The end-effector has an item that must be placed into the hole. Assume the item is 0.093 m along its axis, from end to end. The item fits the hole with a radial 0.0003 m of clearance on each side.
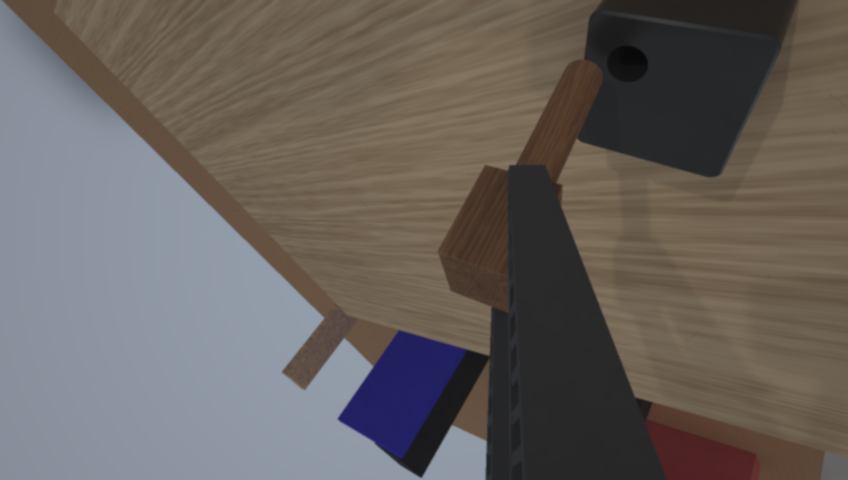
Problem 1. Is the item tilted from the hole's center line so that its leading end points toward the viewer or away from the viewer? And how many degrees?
toward, 3°
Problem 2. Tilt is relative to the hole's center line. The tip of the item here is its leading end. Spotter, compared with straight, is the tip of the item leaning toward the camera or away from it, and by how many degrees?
Toward the camera, 3°
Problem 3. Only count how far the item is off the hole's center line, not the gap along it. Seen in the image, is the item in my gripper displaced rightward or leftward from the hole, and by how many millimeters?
Leftward, 11.1 mm
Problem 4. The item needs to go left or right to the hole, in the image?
Right
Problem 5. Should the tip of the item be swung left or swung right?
It should be swung right.
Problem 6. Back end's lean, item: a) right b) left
a
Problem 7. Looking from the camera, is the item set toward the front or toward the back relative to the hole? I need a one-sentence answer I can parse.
It is set toward the back.
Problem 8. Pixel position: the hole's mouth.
(626, 64)
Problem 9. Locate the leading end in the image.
(583, 76)
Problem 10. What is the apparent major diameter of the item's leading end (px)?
39 px
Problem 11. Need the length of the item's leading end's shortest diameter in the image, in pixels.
31 px
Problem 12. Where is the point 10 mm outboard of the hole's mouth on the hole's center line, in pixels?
(617, 79)
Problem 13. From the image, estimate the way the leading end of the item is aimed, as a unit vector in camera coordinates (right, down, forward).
[0.45, -0.79, 0.43]
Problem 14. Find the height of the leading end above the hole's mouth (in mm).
12.7 mm
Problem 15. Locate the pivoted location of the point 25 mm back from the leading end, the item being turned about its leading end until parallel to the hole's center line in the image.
(555, 116)
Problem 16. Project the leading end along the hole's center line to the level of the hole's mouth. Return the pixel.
(596, 57)
